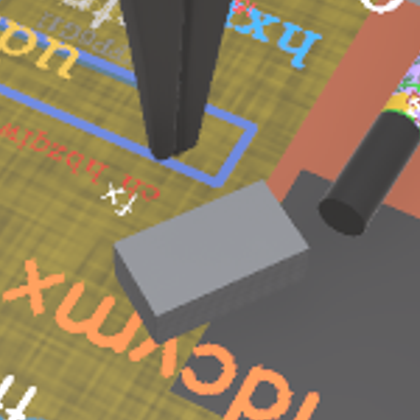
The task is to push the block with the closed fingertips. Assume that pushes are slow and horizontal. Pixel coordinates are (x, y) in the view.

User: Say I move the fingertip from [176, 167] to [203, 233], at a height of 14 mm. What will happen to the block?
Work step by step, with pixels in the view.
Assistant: In the view, it goes mostly down.
The center of mass is at [210, 261]. Projected to the push's height, it's at [210, 253].
The push's line passes through the center of mass.
Pushing down, through the center of mass, slides it with almost no turn.
Answer: It slides along with almost no turn.
